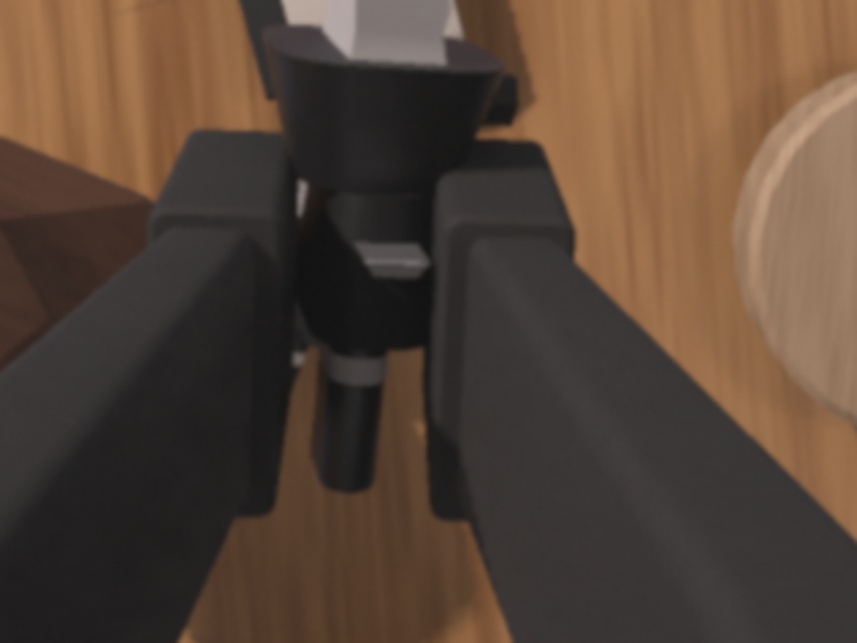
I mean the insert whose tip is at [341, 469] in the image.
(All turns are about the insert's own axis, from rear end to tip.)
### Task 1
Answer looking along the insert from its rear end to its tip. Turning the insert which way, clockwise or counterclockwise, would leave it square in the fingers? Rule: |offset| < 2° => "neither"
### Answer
clockwise
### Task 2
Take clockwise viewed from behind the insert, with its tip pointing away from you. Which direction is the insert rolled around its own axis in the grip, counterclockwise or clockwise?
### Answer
counterclockwise
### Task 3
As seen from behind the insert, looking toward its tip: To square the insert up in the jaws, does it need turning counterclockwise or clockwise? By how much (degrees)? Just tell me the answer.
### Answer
clockwise, 10°
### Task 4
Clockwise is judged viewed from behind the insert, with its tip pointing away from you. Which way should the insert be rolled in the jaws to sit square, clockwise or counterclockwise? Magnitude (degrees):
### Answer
clockwise, 10°
